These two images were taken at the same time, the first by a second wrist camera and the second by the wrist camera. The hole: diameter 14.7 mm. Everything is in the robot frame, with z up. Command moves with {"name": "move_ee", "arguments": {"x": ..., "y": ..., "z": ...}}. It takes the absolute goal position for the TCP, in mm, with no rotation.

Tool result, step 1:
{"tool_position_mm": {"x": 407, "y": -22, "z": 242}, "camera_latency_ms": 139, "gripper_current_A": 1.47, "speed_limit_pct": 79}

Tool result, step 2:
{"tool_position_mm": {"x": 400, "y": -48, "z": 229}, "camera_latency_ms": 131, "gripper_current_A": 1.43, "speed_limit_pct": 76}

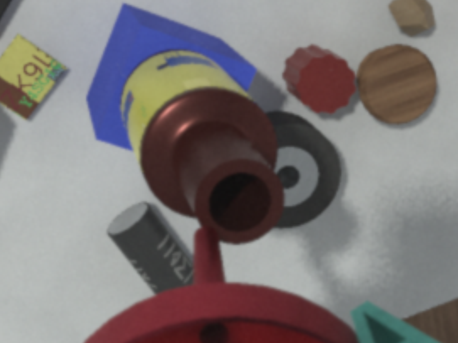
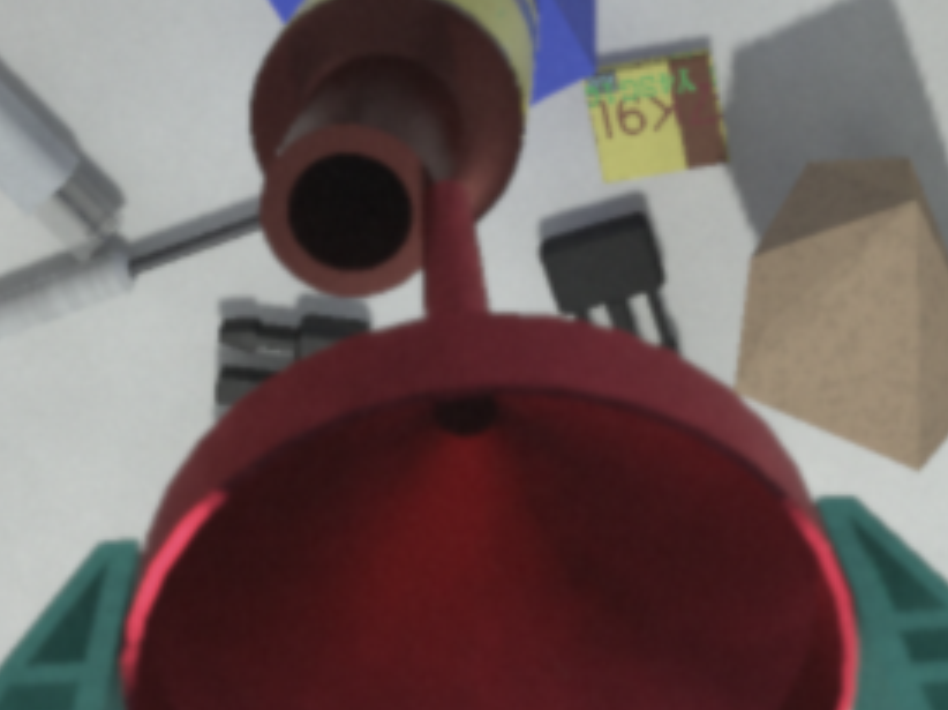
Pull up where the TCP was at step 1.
{"x": 407, "y": -22, "z": 242}

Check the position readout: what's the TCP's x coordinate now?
400

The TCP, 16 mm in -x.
{"name": "move_ee", "arguments": {"x": 384, "y": -48, "z": 229}}

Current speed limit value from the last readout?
76%
